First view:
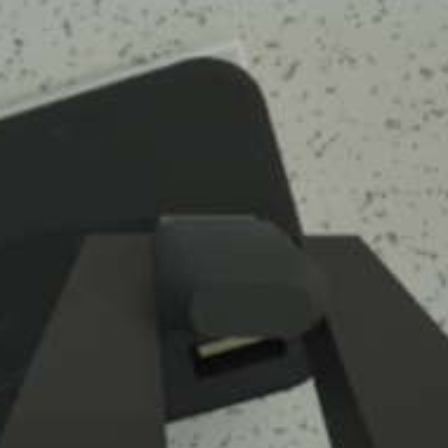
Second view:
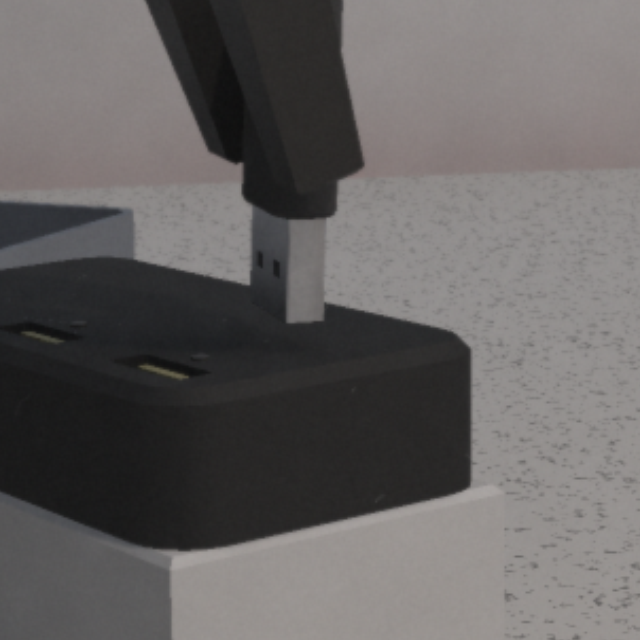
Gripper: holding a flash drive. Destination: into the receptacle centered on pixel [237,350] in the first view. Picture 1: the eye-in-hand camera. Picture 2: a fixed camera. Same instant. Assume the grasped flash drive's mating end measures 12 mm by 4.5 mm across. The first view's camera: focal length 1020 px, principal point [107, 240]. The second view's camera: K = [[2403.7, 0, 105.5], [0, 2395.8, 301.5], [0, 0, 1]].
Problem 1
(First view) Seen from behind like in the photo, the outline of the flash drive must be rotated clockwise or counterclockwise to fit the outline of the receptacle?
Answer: counterclockwise
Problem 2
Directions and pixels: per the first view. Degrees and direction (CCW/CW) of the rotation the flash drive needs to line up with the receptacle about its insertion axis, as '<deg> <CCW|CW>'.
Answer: 17.5 CCW
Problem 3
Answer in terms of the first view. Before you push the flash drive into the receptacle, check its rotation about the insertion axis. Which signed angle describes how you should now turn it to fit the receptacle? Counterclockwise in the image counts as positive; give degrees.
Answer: +17.5°
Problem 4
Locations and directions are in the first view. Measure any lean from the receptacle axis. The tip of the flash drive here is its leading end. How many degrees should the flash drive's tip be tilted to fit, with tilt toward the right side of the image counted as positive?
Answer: 2.2°
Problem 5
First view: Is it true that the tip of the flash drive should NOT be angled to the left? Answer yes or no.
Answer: yes
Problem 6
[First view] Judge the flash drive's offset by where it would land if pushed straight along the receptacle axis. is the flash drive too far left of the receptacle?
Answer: yes
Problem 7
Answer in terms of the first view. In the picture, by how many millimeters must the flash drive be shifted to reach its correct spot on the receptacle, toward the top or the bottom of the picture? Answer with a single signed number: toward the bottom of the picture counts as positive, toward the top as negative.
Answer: +16.4 mm
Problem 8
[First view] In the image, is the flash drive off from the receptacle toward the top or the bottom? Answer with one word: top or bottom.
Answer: top
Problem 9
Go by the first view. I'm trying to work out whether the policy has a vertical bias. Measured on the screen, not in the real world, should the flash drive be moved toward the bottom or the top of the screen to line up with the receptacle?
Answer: Bottom
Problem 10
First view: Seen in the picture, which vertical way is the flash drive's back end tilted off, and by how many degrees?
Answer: Up, 1.5°
